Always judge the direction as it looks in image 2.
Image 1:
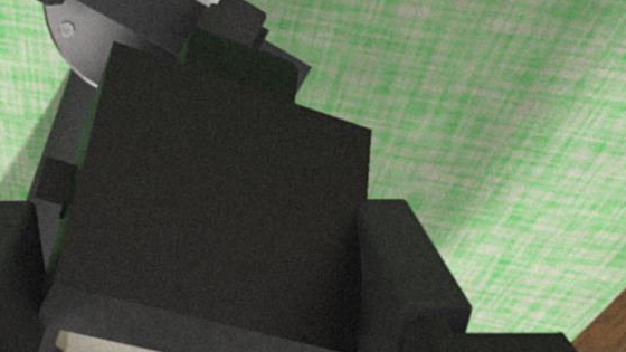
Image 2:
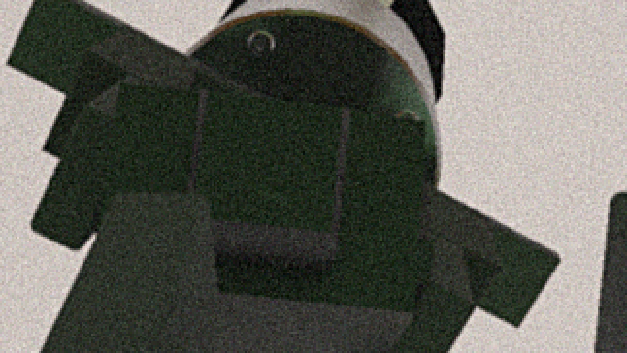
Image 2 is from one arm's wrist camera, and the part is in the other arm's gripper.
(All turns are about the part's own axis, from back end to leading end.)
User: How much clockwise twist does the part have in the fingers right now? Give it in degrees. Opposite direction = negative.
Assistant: -19
